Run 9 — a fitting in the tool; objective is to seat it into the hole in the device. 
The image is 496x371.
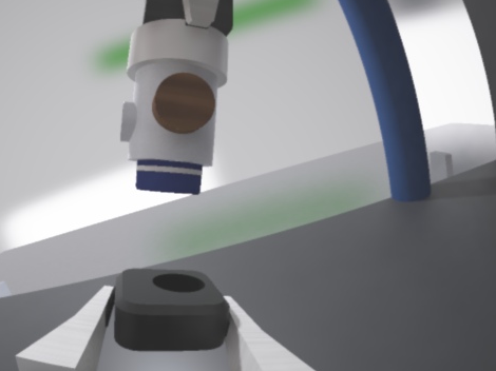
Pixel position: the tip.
(167, 191)
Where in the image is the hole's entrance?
(178, 282)
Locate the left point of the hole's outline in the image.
(152, 279)
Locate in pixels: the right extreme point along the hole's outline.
(205, 284)
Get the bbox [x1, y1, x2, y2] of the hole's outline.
[152, 273, 204, 292]
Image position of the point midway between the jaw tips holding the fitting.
(179, 47)
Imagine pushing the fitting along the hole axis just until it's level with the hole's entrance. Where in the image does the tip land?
(158, 302)
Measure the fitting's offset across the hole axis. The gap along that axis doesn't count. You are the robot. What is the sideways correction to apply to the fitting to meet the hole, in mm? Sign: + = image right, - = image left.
+6 mm
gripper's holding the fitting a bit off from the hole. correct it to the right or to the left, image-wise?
to the right
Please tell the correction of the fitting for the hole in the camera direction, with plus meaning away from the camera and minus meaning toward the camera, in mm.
+20 mm
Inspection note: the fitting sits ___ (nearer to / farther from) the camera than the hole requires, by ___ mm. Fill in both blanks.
Nearer to, 20 mm
